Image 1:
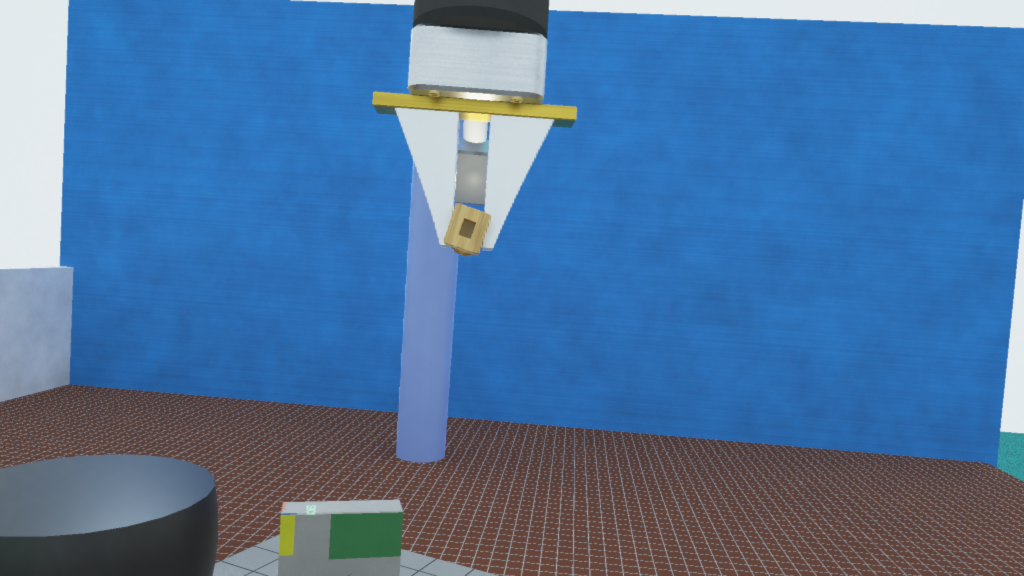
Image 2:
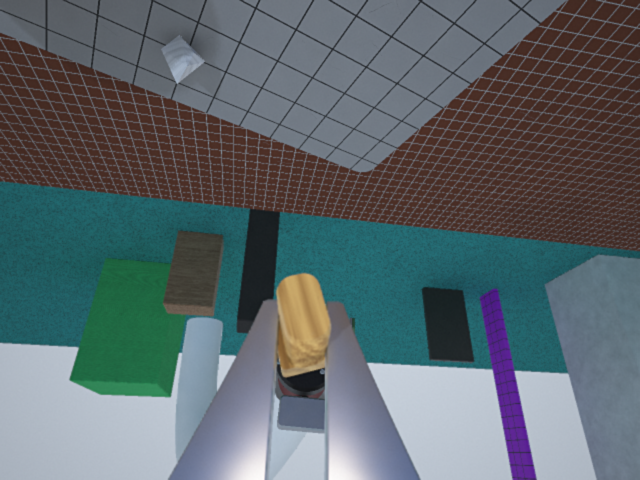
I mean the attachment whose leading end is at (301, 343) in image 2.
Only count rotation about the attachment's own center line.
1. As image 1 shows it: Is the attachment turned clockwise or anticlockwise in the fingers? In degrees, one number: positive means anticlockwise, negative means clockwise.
-15

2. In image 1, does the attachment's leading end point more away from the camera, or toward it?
toward

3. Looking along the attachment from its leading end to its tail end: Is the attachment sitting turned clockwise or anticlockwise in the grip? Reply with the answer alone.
clockwise

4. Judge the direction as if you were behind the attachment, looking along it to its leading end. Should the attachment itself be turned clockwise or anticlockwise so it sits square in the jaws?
clockwise

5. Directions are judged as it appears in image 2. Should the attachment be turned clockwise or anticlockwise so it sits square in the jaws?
clockwise
